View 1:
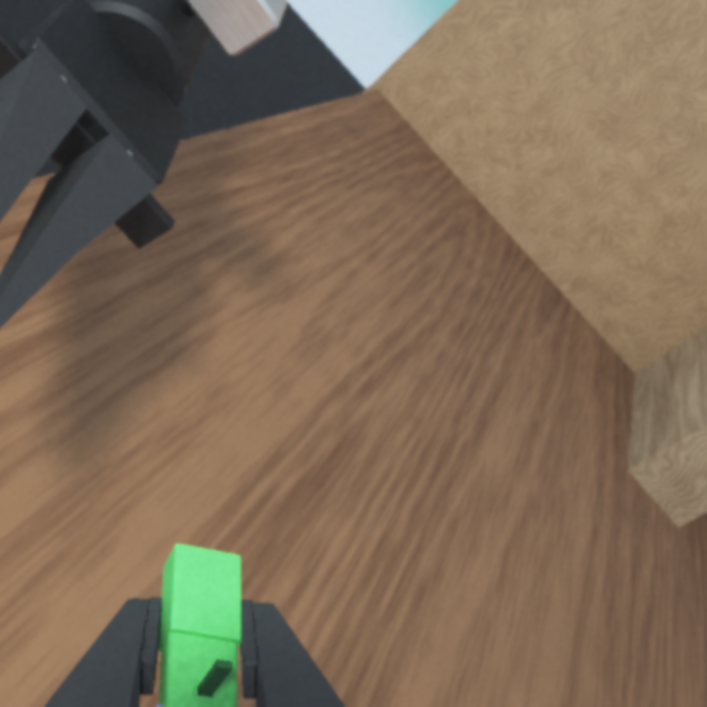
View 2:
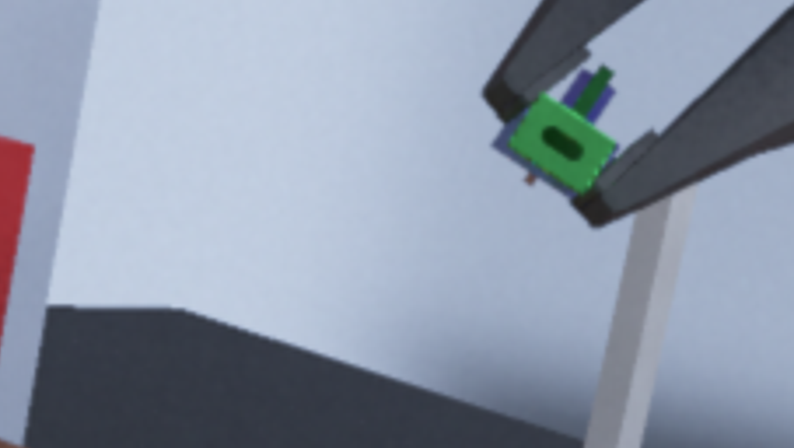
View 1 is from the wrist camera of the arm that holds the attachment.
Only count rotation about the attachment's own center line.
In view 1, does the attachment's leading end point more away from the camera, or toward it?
away

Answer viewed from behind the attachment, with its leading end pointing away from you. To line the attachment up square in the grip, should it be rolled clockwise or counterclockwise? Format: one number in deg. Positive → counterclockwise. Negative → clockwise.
+16

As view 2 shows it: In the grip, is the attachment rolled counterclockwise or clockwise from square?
counterclockwise
